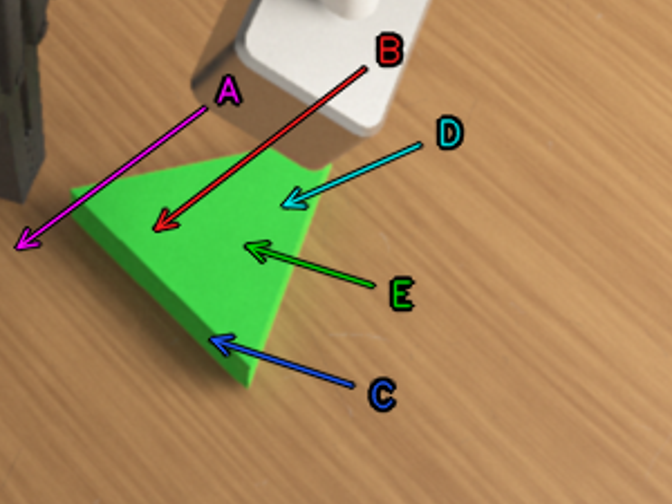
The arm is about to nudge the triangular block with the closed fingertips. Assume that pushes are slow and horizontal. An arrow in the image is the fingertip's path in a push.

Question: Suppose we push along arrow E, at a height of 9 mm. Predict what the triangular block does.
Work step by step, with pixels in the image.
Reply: The push goes from (372, 285) to (248, 246).
In the image, it goes mostly left.
The center of mass is at (218, 240).
The push's line passes through the center of mass.
Pushing left, through the center of mass, slides it with almost no turn.
Answer: It slides along with almost no turn.
